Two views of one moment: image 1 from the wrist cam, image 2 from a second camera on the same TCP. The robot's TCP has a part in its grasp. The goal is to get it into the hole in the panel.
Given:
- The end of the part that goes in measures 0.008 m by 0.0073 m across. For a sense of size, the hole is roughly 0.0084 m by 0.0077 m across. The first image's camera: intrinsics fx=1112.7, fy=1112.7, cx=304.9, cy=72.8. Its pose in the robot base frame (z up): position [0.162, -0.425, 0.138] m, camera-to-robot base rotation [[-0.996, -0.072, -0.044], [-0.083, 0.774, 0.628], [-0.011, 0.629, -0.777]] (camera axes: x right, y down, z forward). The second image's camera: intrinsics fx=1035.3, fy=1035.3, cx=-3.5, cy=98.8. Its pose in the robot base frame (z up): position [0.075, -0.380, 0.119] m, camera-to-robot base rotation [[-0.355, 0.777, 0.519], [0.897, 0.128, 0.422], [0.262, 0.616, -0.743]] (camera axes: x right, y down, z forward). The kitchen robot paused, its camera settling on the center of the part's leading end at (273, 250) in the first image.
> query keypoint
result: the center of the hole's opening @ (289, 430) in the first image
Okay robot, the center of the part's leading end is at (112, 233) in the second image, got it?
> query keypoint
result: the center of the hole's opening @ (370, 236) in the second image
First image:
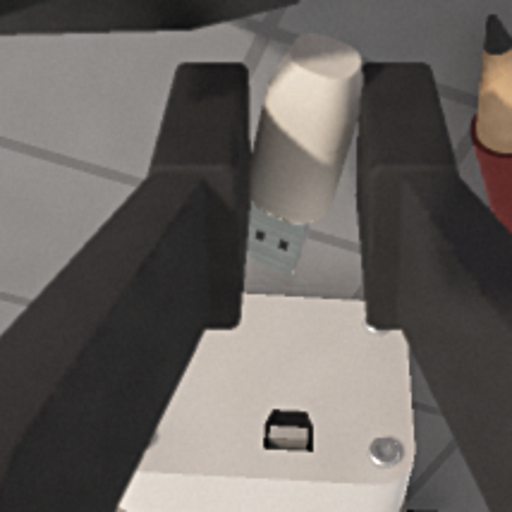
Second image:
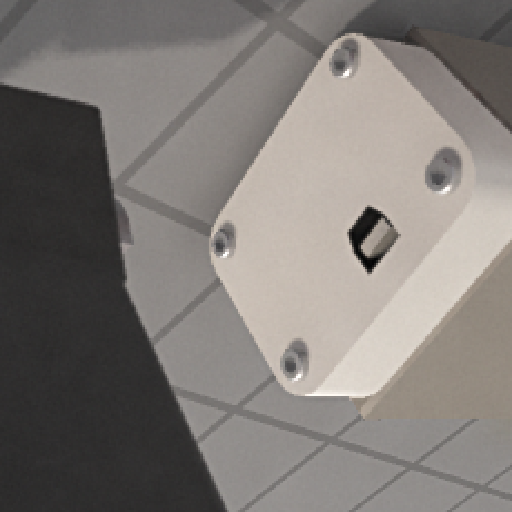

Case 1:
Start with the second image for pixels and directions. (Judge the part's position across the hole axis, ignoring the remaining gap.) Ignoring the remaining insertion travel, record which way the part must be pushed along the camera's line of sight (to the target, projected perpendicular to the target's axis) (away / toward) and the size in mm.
Toward, 5.0 mm

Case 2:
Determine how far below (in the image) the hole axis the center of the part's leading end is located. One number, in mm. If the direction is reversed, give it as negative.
+2.8

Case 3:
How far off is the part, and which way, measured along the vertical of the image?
2.8 mm toward the bottom

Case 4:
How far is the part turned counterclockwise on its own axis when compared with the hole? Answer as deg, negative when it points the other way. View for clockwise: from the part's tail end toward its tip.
-19.2

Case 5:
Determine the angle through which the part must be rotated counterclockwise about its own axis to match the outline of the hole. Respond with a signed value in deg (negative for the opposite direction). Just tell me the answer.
+19.2
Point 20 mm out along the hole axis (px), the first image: (298, 357)
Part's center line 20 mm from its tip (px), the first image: (300, 151)
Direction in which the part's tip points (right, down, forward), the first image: [-0.19, 0.76, 0.62]
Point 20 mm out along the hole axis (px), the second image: (266, 226)
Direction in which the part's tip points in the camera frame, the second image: [0.85, 0.21, 0.48]
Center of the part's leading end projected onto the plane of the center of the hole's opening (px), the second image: (345, 253)
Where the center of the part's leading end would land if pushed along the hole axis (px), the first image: (257, 418)

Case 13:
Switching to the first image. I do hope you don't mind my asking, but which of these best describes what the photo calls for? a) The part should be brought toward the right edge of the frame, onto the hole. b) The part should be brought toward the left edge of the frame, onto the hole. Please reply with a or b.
a

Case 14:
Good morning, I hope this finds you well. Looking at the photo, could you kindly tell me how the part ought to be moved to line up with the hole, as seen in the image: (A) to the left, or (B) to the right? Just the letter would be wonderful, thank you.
B
